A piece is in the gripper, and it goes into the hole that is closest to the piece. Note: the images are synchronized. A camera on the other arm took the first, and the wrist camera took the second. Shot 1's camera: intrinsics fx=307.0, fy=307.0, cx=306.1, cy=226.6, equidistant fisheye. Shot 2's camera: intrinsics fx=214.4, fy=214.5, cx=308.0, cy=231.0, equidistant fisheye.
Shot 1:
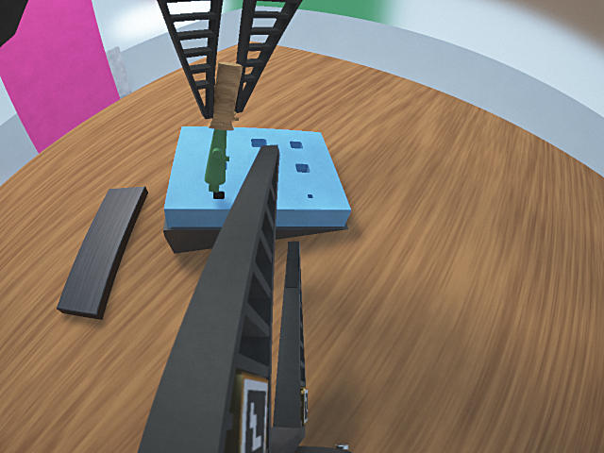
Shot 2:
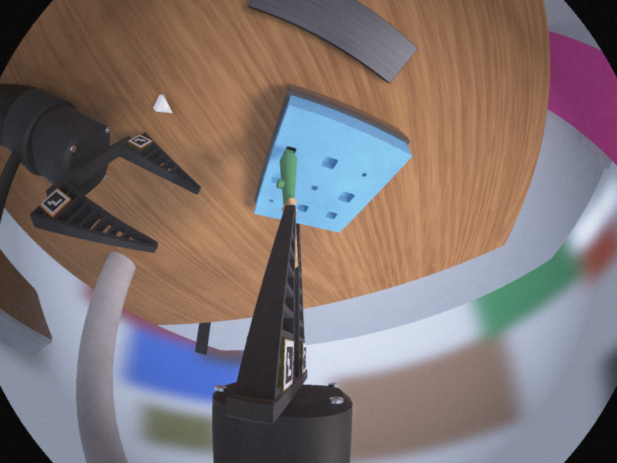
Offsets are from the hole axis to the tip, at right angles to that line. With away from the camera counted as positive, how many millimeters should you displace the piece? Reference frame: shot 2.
3.4 mm

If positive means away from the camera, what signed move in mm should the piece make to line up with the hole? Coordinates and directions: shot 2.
+3.4 mm

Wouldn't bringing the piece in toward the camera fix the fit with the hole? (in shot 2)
No

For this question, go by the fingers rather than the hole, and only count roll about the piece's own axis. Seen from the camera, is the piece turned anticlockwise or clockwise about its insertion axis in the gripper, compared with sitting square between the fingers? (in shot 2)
Clockwise

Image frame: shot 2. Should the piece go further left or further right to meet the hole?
right

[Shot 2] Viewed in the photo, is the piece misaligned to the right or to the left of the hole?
Left

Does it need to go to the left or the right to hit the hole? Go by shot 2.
right

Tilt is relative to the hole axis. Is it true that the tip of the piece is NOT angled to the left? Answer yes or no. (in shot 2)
no

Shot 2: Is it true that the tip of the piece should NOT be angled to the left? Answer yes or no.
yes

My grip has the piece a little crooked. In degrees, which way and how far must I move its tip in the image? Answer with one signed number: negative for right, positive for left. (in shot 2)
-6°

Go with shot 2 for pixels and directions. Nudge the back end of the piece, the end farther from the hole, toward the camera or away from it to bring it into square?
Toward the camera

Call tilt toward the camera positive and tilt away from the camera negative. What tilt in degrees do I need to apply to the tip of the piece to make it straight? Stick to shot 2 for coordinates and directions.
-6°
